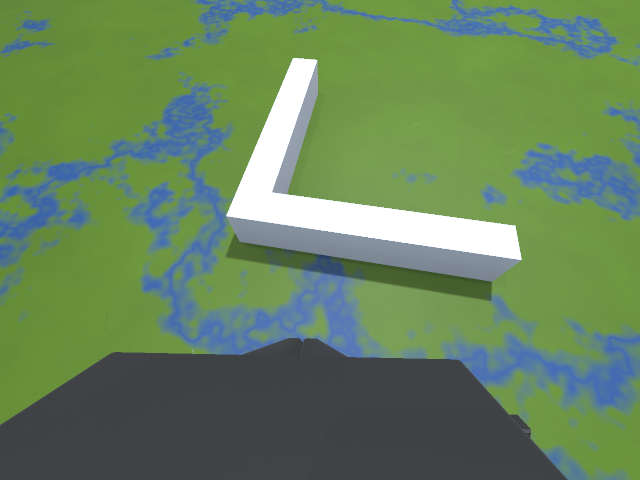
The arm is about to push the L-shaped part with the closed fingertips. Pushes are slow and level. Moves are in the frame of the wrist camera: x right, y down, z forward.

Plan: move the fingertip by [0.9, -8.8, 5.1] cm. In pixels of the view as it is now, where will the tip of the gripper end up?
[322, 174]

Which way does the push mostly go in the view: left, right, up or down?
up

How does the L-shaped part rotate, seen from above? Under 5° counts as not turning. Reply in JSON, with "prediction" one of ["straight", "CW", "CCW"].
{"prediction": "straight"}
